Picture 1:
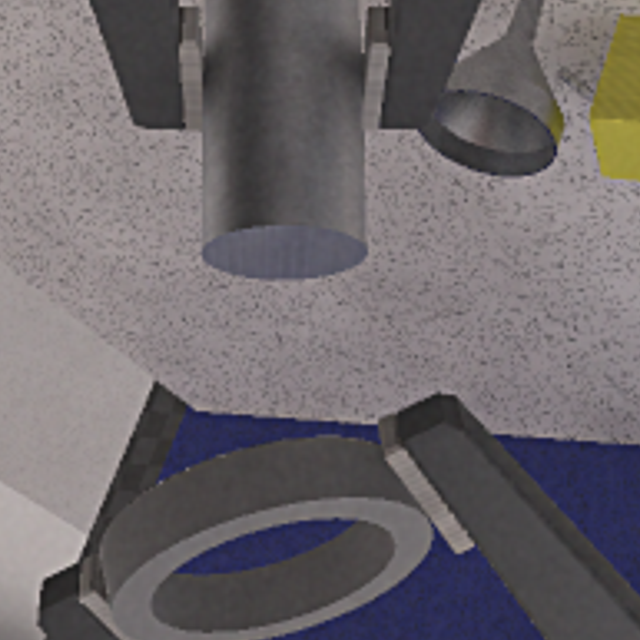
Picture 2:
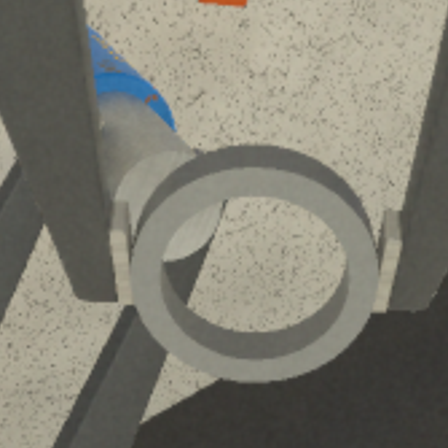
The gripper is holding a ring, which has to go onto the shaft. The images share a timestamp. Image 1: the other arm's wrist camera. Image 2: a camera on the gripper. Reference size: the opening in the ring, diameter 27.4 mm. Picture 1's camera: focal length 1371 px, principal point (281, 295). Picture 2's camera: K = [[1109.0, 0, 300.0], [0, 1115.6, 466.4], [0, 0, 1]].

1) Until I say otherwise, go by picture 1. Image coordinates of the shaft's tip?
(284, 254)
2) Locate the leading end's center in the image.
(258, 519)
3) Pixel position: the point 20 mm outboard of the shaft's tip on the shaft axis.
(286, 425)
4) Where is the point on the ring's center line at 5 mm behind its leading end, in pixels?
(269, 559)
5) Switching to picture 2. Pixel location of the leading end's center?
(254, 256)
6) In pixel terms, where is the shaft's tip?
(168, 207)
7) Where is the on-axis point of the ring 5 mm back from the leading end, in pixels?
(255, 274)
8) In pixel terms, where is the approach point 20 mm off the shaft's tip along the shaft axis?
(205, 251)
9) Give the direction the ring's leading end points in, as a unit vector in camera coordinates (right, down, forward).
[-0.04, -0.67, 0.74]
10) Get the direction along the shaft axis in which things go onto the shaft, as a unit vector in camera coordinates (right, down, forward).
[-0.37, -0.52, 0.77]
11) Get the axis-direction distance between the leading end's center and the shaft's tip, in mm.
29.7 mm
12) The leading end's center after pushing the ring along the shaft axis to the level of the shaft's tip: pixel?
(194, 190)
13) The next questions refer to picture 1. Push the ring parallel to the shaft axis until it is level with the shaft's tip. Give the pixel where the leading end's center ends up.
(257, 266)
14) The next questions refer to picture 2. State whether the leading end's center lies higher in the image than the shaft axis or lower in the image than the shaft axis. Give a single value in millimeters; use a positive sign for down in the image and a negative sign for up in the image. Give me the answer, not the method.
-2.4
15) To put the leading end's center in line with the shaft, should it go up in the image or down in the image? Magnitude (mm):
down, 2.4 mm
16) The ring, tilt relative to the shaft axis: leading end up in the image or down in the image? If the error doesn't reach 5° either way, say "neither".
up
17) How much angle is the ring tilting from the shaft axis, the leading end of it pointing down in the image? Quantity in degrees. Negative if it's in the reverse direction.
-8
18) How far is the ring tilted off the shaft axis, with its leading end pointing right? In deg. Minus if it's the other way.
20
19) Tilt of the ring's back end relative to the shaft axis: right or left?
left
